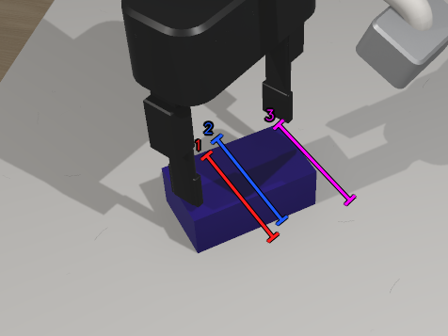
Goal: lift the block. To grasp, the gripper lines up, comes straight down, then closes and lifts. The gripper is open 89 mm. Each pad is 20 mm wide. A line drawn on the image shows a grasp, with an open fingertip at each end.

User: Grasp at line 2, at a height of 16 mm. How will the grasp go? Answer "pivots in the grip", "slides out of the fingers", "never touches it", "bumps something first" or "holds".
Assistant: holds
